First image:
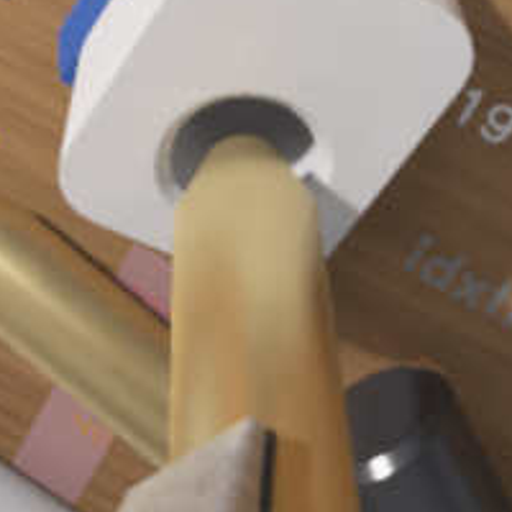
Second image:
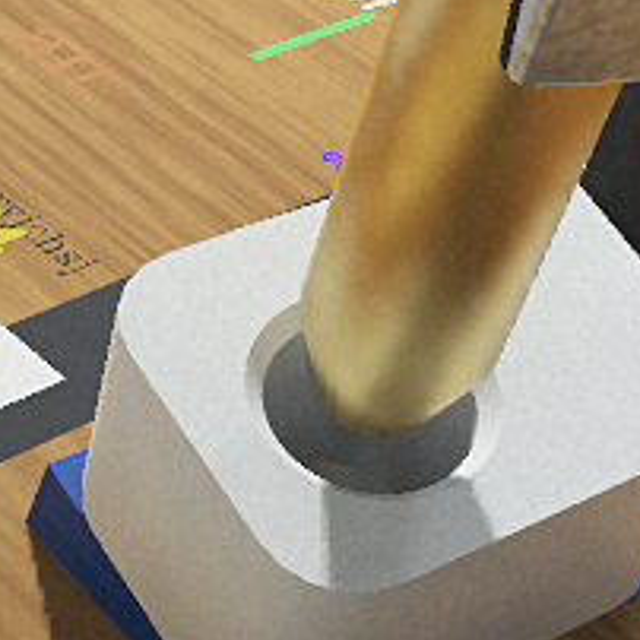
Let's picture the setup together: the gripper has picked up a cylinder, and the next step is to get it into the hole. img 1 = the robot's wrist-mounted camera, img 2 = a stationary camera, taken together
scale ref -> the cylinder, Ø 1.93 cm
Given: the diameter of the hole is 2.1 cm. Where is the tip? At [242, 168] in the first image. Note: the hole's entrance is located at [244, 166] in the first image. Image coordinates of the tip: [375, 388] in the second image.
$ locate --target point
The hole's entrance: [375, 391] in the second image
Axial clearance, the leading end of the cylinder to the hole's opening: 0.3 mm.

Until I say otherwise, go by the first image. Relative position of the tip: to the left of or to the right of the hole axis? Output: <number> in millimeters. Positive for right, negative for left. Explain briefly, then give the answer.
Tip at [242, 168], hole at [244, 166]
Gap along the axis ≈ 0.3 mm
Pushed straight in, it lands at [242, 166]
Its miss has a component of 1.1 px left
Scale that way ≈ 7.15 px/mm
Offset = 1.1 / 7.15 = 0.2 mm
Answer: -0.2

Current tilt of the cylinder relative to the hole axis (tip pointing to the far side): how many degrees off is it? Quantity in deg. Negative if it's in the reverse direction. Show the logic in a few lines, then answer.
Tip at [242, 168]
30 mm back along its center line: [253, 326]
If it were straight, that would be at [245, 323]
The difference has a component of 2.9 px to the far side
At about 6.21 px/mm, that's 2.9 / 6.21 = 0.5 mm
Its tail end leans asin(0.5 / 30) = 1° that way, so its tip points to the near side
Answer: -1

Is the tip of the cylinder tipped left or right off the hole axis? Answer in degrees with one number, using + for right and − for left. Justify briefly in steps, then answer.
Tip at [242, 168]
30 mm back along its center line: [253, 326]
If it were straight, that would be at [245, 323]
The difference has a component of 7.6 px right
At about 8.43 px/mm, that's 7.6 / 8.43 = 0.9 mm
Its tail end leans asin(0.9 / 30) = 2° that way, so its tip points left
Answer: -2
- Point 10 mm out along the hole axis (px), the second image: [398, 325]
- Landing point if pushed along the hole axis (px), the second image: [374, 390]
